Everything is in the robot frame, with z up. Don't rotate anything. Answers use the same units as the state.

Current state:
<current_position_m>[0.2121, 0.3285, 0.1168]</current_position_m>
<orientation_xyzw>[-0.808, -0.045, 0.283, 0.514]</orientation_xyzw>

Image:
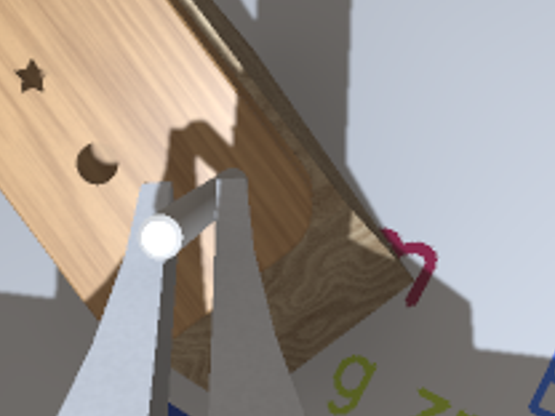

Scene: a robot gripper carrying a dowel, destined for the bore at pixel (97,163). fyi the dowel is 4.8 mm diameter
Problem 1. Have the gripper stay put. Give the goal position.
[0.2121, 0.3285, 0.1168]
